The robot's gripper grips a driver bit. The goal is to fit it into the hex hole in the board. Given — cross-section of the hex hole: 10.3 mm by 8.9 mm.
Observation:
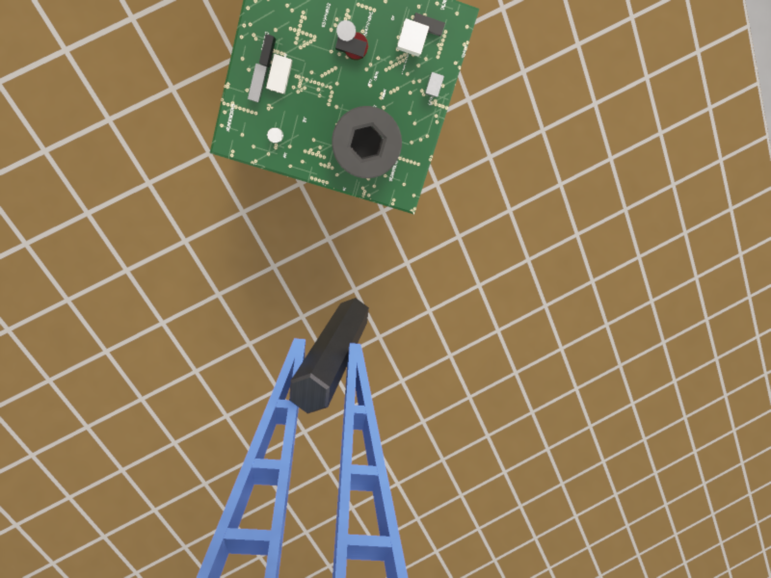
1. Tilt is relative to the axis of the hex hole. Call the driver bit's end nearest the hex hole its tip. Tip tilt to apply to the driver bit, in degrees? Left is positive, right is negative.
+11°

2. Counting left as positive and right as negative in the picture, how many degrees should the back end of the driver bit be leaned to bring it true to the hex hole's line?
-11°

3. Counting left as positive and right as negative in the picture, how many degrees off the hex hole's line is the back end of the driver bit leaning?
11°

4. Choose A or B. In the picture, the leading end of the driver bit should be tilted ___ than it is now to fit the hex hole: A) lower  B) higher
A

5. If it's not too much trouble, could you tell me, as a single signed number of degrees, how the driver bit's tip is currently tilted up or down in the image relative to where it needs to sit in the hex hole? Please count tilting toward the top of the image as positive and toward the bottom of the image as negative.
+3°

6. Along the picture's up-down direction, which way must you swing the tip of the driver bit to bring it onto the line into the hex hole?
Downward

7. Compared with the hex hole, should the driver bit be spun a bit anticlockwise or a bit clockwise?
clockwise

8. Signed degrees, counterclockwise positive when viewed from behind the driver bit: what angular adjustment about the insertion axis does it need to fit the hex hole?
-10

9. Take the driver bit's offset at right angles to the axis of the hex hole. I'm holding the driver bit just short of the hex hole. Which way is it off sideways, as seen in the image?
Left.

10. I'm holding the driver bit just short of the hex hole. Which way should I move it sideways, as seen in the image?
Right.

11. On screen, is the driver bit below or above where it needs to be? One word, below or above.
below

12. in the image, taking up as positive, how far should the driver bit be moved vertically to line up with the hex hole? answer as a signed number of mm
+49.1 mm

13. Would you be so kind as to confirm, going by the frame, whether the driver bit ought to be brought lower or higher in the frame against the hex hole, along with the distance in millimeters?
Higher, 49.1 mm
